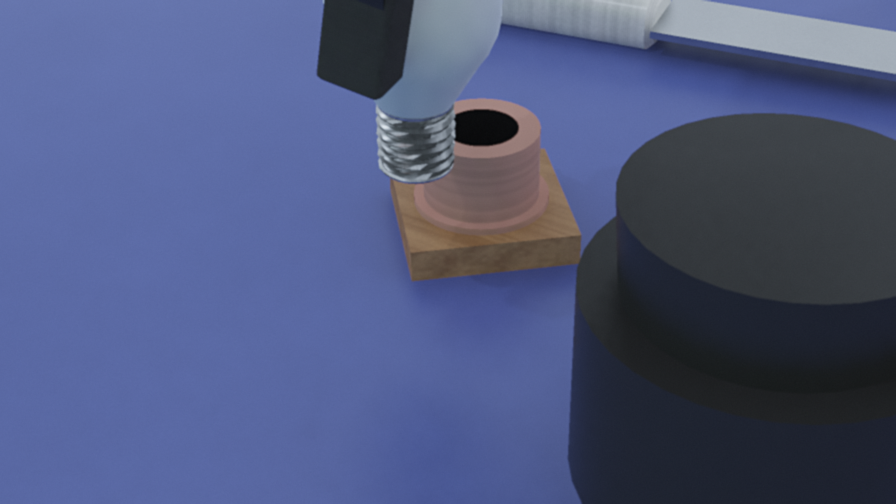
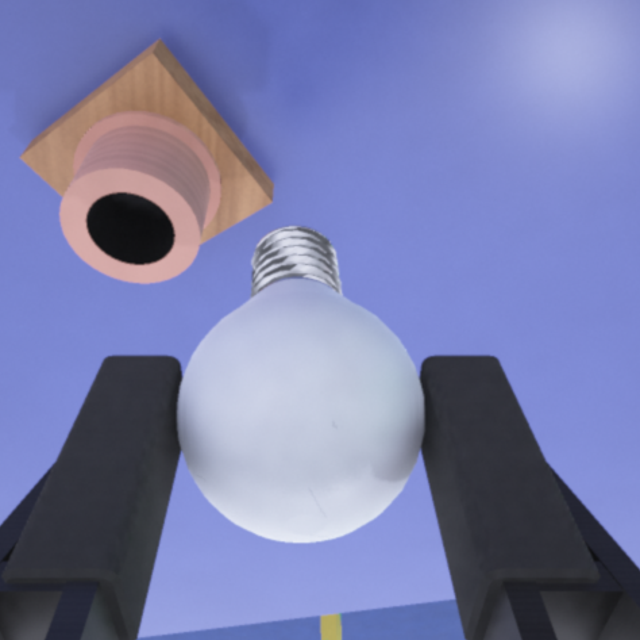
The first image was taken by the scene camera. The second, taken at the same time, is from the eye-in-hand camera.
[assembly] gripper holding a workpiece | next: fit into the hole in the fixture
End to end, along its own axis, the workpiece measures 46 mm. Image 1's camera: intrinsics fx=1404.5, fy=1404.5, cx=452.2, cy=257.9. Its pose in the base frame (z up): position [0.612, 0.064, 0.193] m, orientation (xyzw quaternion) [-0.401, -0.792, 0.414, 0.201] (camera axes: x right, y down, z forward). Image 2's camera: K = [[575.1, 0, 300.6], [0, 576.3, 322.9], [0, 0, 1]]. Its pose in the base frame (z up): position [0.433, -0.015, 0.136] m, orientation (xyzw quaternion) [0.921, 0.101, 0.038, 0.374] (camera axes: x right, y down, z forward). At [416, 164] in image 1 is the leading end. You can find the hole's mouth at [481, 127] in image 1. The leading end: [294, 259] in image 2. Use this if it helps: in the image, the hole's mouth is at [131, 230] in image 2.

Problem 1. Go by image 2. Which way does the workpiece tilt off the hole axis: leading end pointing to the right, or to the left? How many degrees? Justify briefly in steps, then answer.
Leading end at [294, 259]
30 mm back along its center line: [300, 402]
If it were straight, that would be at [291, 407]
The difference has a component of 7.0 px to the right
At about 7.87 px/mm, that's 7.0 / 7.87 = 0.9 mm
Its back end leans asin(0.9 / 30) = 2° that way, so its leading end points to the left
=> left, 2°

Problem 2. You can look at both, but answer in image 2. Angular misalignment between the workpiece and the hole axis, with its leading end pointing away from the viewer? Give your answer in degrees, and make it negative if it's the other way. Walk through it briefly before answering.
If it were straight, the workpiece would be seen about 38° from end-on
It's seen about 36° from end-on
Its back end leans 38 - 36 = 2° toward the viewer, so its leading end points away from the viewer
=> 2
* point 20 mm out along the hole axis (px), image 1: [481, 35]
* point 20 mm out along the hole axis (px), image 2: [101, 310]
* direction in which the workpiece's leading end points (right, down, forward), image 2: [-0.03, -0.68, 0.74]
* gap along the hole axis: 7.1 mm
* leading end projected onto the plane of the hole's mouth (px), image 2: [295, 233]
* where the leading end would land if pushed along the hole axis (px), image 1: [417, 197]
